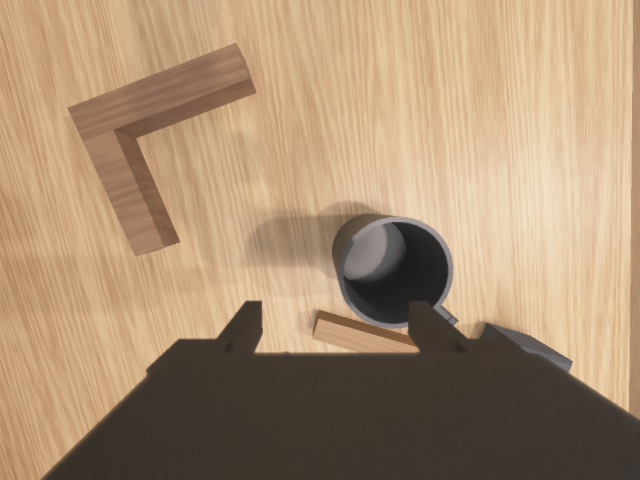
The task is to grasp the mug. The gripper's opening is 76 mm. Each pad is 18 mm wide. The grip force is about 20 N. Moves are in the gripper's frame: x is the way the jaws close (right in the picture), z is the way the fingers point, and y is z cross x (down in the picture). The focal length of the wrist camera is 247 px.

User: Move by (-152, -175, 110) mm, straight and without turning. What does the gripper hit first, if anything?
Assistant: The L-shaped block

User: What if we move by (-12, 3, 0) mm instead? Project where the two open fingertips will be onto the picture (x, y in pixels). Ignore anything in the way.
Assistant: (239, 322) and (384, 322)

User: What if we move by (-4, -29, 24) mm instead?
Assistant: (263, 254) and (389, 254)

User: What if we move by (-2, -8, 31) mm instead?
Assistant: (269, 283) and (387, 283)

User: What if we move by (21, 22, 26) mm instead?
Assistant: (305, 332) and (424, 332)

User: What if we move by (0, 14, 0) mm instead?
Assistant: (263, 341) and (406, 341)

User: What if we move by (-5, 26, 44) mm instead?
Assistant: (270, 323) and (377, 323)

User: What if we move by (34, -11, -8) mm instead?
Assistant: (329, 301) and (485, 301)

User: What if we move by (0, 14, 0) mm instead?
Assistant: (263, 341) and (406, 341)
